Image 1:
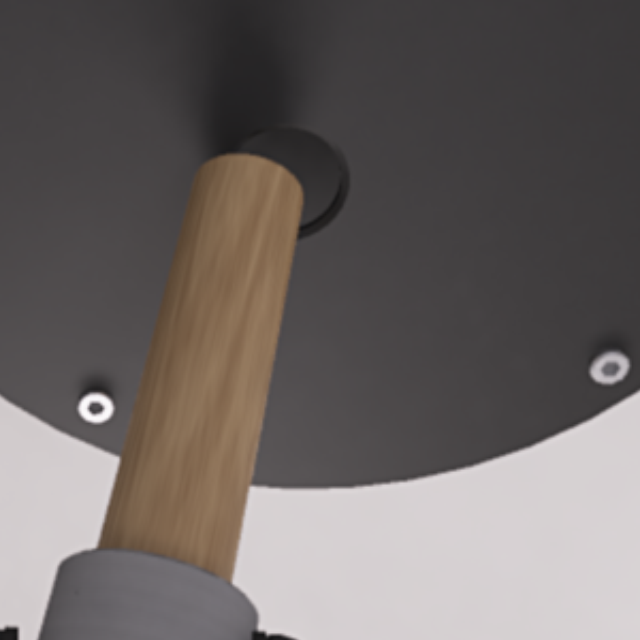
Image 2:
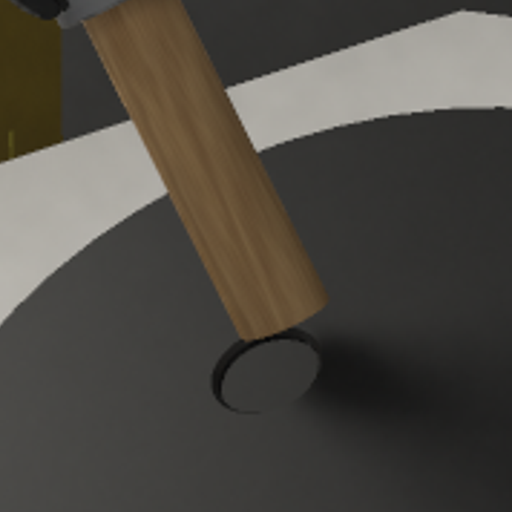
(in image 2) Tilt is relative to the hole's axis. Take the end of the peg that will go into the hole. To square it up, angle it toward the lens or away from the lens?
Away from the lens
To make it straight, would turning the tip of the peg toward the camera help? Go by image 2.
No
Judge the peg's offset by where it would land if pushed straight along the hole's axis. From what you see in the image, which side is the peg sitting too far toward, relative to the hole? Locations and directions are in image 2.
The right
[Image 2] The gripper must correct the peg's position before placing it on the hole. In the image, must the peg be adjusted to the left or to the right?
To the left
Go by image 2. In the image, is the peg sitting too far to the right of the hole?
Yes
